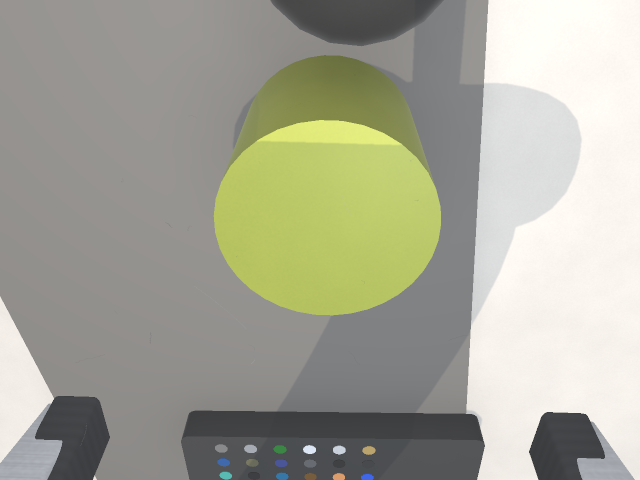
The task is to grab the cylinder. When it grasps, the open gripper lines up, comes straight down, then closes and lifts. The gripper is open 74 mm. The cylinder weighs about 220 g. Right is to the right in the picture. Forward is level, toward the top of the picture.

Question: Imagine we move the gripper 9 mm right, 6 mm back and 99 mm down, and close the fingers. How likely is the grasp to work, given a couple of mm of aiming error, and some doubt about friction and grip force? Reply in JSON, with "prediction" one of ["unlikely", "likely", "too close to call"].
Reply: {"prediction": "unlikely"}
